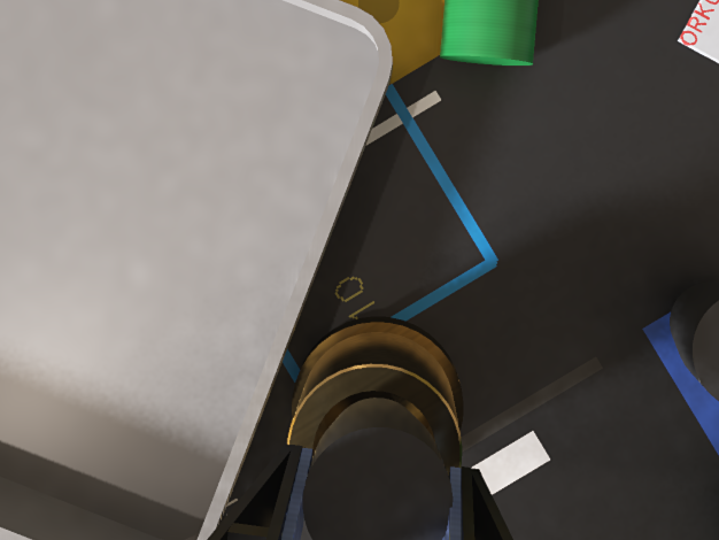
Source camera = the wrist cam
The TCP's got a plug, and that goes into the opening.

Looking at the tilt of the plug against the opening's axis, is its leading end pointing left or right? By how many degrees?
Left, 2°
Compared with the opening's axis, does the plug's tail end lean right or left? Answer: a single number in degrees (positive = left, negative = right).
-2
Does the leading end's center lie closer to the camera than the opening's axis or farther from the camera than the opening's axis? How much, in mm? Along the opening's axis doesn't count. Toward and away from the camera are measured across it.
Closer, 1.5 mm
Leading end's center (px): [376, 445]
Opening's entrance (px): [374, 452]
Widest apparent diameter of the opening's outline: 123 px
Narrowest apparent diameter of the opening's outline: 122 px
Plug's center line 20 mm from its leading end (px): [377, 495]
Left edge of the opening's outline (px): [313, 448]
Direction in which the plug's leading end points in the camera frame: [-0.03, -0.01, 1.00]
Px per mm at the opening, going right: 5.6
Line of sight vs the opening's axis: 21°
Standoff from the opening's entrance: 0.5 mm
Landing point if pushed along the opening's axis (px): [376, 444]
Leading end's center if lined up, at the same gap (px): [374, 453]
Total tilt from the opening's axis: 2°
